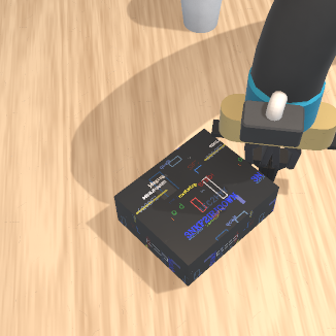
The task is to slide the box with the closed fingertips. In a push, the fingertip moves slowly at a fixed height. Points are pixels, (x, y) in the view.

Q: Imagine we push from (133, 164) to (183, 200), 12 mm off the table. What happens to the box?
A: It slides along with almost no turn.

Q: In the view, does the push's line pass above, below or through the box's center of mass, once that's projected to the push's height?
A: Through it

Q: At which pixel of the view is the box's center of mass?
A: (196, 203)
